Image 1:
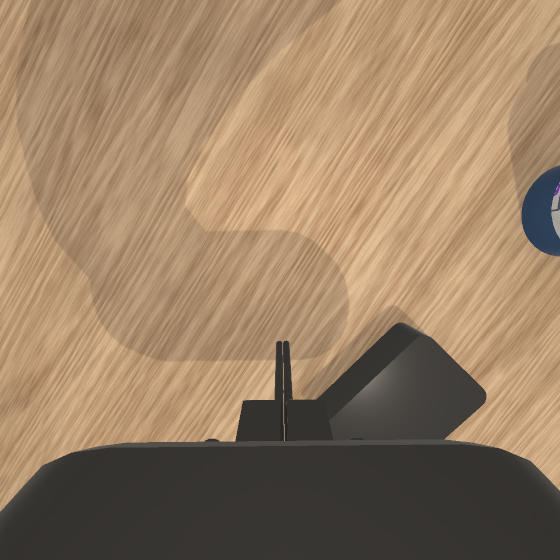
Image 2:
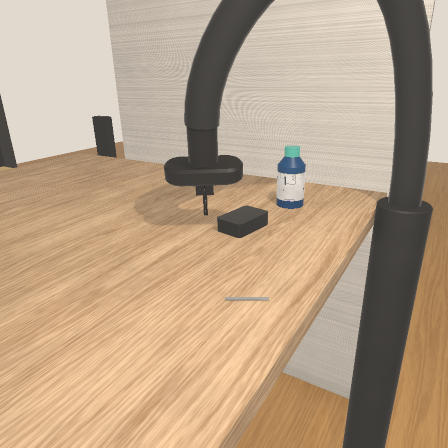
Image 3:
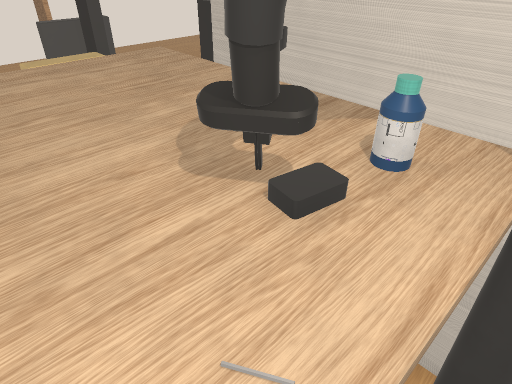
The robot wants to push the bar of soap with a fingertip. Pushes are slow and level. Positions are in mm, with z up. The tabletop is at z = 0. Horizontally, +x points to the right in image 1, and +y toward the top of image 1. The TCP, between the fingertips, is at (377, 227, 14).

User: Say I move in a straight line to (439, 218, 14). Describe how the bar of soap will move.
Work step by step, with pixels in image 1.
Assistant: The push goes from (282, 350) to (396, 365).
In image 1, it goes mostly right.
The center of mass is at (391, 402).
The push's line passes above the center of mass.
Pushing right, above the center of mass, turns it clockwise.
Answer: It slides, and turns clockwise by about 20° (seen from above).

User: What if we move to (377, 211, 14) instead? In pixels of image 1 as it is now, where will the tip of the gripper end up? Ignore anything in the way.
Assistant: (282, 377)
